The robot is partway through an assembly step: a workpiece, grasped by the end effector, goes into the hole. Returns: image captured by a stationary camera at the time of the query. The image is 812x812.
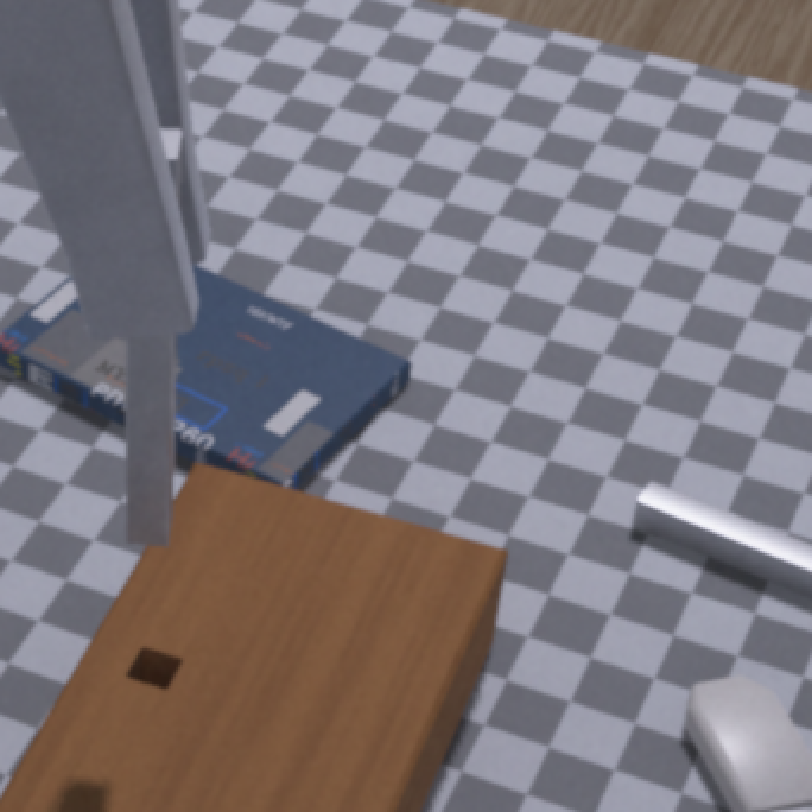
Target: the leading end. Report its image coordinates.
(149, 529)
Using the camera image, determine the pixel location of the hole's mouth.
(154, 668)
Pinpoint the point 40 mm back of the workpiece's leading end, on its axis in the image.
(151, 358)
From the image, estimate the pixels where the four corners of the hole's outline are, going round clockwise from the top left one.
(142, 646), (184, 659), (167, 690), (124, 677)
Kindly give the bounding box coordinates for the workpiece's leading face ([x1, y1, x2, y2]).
[125, 513, 173, 547]
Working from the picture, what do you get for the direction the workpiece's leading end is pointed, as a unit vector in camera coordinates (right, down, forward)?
[0.03, 0.70, 0.71]
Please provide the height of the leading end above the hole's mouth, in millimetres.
41 mm
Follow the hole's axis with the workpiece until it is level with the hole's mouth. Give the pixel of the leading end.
(147, 682)
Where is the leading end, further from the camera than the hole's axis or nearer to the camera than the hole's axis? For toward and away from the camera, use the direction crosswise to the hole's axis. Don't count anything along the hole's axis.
nearer
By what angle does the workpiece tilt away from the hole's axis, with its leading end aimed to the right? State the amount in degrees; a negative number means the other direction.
0
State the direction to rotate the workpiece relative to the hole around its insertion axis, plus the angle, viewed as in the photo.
clockwise, 15°
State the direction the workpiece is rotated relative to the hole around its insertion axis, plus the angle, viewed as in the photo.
counterclockwise, 15°
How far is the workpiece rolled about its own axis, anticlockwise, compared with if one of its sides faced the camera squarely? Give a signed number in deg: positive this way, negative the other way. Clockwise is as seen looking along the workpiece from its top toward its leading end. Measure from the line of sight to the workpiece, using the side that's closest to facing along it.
-6
